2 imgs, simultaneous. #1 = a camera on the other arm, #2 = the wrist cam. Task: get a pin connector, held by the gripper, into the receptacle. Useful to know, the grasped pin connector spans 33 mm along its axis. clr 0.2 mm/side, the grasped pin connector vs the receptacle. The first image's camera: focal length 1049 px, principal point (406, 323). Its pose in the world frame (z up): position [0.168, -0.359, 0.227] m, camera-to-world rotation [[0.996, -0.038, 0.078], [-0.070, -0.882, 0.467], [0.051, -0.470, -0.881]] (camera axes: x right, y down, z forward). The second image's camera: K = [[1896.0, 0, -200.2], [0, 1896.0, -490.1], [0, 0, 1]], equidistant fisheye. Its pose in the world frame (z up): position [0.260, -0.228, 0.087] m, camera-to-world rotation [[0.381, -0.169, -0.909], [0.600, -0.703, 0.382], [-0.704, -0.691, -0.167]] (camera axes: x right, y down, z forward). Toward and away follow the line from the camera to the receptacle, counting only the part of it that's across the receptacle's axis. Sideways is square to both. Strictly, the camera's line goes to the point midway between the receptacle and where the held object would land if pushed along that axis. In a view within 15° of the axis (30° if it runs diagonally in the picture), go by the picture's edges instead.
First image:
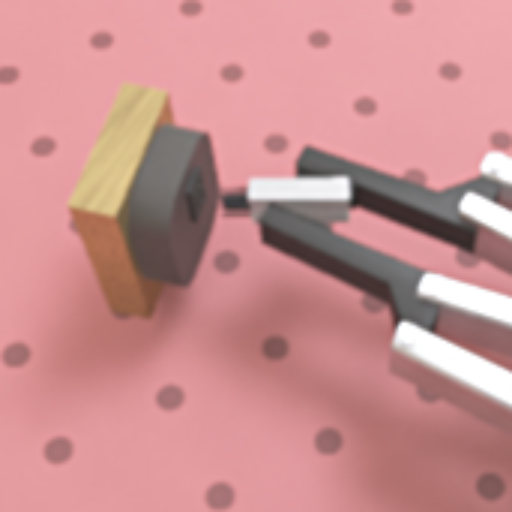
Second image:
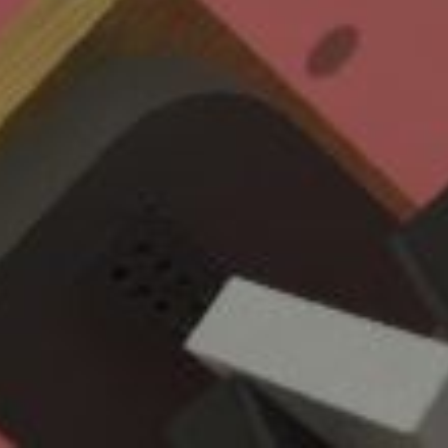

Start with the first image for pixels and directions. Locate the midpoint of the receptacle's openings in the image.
(198, 195)
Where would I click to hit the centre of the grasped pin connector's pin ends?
(220, 202)
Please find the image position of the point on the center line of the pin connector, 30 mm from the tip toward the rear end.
(338, 201)
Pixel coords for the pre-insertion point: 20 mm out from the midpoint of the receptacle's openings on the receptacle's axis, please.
(274, 211)
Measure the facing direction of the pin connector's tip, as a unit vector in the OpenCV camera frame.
[-1.00, 0.02, -0.06]
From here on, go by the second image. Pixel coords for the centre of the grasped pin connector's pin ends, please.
(196, 327)
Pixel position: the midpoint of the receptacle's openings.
(163, 289)
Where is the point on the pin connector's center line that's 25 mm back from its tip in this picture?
(405, 405)
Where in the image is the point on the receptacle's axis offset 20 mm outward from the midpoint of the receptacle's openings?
(270, 405)
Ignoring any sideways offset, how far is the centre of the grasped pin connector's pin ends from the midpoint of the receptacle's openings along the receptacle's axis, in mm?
5.8 mm
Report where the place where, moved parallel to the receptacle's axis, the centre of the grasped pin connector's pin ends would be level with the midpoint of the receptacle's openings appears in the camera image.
(167, 296)
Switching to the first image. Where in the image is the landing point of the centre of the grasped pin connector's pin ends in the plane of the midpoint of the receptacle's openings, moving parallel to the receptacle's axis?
(199, 197)
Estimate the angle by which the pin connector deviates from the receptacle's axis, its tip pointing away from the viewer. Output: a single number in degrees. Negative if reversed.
-8
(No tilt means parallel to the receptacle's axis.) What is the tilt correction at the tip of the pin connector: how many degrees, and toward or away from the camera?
8° away from the camera
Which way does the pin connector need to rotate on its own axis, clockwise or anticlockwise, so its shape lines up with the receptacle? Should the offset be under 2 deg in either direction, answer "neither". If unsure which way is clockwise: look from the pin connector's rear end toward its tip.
neither
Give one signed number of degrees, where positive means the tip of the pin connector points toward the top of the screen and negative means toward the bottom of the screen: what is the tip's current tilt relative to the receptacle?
-13
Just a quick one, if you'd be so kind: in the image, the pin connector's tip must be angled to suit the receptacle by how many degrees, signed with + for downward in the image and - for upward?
-13°
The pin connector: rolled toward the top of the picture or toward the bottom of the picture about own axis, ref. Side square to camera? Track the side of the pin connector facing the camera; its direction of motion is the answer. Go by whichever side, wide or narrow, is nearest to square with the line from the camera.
up
